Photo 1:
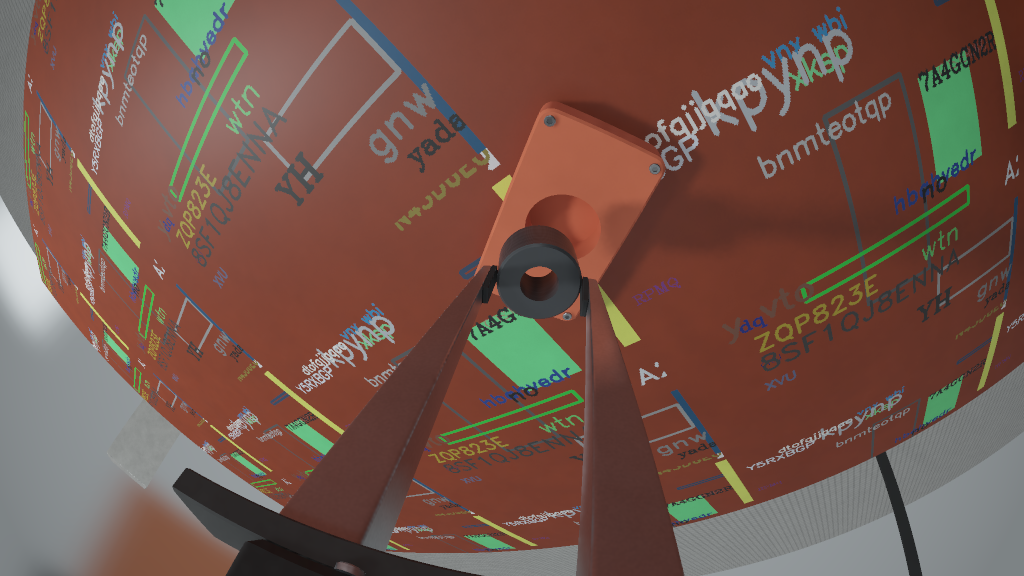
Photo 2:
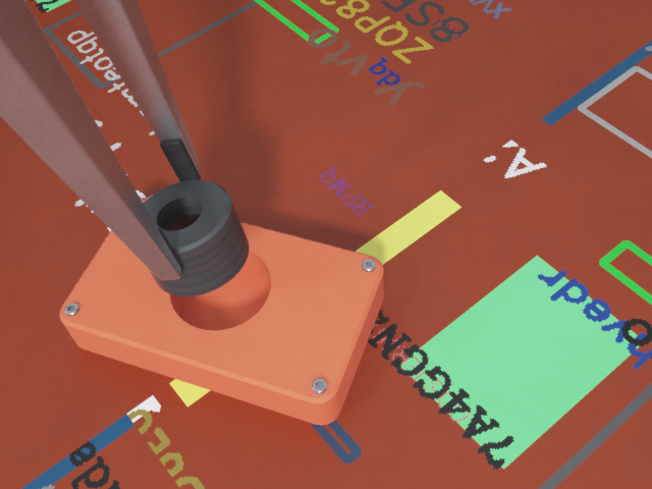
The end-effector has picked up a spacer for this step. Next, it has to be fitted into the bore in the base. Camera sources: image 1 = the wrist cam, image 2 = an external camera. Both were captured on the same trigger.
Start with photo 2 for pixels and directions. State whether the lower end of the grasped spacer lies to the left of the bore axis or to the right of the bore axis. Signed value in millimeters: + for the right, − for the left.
-3.2
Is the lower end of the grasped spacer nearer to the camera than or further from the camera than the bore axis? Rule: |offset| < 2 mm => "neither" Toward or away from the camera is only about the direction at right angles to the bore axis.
nearer
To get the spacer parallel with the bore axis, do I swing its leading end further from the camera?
yes
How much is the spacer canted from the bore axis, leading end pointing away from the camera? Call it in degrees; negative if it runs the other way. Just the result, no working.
-10.2
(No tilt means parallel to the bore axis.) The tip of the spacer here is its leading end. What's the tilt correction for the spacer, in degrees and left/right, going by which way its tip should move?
5.4° left
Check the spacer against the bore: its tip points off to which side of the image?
Right
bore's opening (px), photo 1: (562, 229)
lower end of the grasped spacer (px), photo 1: (537, 261)
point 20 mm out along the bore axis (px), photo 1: (560, 251)
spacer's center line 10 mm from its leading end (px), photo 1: (538, 272)
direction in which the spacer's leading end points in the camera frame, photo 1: [0.02, -0.48, 0.88]
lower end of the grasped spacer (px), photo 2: (200, 257)
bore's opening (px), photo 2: (220, 286)
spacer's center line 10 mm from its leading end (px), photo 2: (190, 236)
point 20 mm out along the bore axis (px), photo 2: (209, 253)
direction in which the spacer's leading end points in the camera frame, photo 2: [0.21, 0.68, 0.70]
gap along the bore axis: 29.6 mm
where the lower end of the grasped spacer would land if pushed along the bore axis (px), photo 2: (217, 307)
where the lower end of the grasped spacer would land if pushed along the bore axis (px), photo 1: (544, 227)
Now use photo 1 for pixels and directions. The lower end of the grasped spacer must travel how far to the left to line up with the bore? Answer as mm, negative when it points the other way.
-8.7
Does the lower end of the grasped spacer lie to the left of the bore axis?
yes
